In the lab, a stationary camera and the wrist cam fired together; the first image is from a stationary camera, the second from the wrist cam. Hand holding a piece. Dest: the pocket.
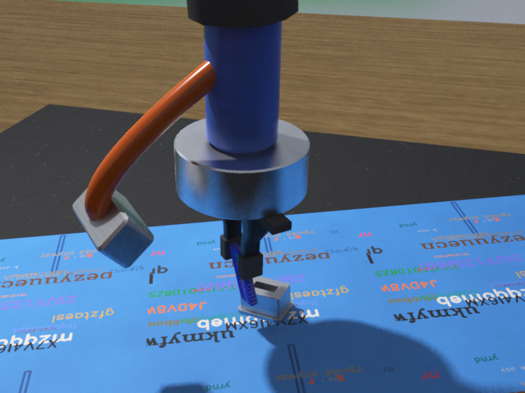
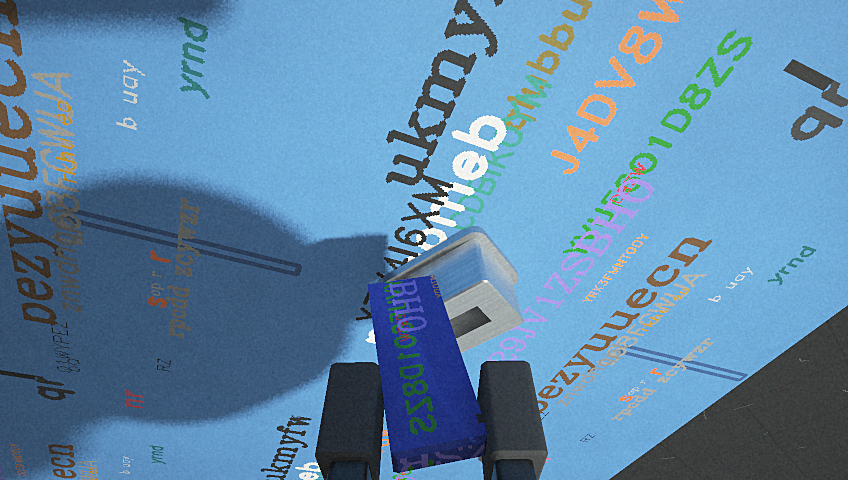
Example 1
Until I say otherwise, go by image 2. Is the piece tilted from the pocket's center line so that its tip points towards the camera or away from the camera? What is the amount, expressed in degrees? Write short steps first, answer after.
If it were straight, the piece would be seen about 45° from end-on
It's seen about 40° from end-on
Its tail end leans 45 - 40 = 5° towards the camera, so its tip points away from the camera
So: 5° away
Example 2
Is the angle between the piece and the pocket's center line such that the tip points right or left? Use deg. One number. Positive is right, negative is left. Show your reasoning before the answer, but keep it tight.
Tip at (401, 286)
30 mm back along its center line: (427, 397)
If it were straight, that would be at (403, 410)
The difference has a component of 25.2 px right
At about 5.92 px/mm, that's 25.2 / 5.92 = 4.3 mm
Its tail end leans asin(4.3 / 30) = 8° that way, so its tip points left
So: -8
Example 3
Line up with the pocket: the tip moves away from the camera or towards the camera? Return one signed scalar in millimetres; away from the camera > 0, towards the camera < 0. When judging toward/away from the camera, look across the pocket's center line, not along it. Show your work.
Image 2: tip at (401, 286), pocket at (456, 327)
Image 1: tip at (249, 301), pocket at (265, 286)
Let g be the gap along the axis, d the offset away from image 2's camera, and s the offset to the right in image 2
s ≈ -12.1 mm
In image 2 it looks -10.4 mm out along the axis: 0.77 g + 0.64 d + 0.04 s = -10.4
In image 1 it looks -10.4 mm across the axis (right is positive): 0.86 d - 0.52 s = -10.4
Solving: g = 3.3 mm, d = -19.4 mm
So: +19.4
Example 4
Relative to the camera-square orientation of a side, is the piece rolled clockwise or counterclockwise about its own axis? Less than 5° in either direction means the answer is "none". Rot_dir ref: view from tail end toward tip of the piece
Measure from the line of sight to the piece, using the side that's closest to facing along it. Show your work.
Across its tip, its midline runs from (371, 290) to (430, 282)
Square to the camera, that would run from (372, 293) to (430, 279)
So it's rolled about 7° clockwise
So: Clockwise
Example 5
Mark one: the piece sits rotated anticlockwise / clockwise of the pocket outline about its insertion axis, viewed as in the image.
clockwise
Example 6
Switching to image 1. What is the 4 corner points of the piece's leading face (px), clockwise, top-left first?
(242, 298), (247, 296), (256, 304), (251, 306)
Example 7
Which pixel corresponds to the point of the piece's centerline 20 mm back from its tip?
(243, 275)
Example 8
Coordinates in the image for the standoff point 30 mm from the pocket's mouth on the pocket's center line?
(263, 249)
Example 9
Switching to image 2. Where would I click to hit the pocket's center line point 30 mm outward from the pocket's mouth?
(472, 442)
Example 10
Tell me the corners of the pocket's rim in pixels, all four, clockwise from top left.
(421, 334), (477, 305), (491, 321), (437, 347)
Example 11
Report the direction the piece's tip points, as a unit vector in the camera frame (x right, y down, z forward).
[-0.19, -0.54, 0.82]
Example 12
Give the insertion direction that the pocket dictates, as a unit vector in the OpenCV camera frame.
[-0.05, -0.63, 0.78]
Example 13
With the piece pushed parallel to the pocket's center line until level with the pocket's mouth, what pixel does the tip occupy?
(401, 276)
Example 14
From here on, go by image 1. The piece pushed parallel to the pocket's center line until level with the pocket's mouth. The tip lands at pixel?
(249, 305)
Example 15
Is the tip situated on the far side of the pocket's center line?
No
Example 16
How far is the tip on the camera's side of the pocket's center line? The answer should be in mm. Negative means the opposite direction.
+20.3
